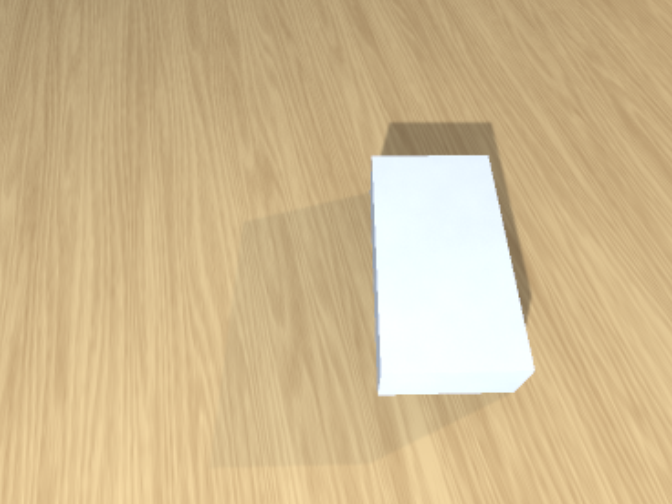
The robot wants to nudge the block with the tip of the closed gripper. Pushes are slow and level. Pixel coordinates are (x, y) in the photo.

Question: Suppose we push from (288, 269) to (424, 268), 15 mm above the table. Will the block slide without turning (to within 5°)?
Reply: Yes
